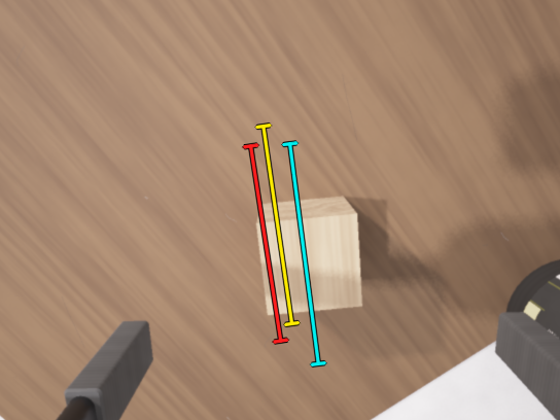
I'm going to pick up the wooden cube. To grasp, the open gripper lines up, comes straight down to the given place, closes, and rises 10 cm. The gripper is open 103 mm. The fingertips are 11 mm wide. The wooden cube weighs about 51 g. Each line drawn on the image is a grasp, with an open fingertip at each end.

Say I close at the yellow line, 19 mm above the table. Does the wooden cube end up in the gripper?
Yes
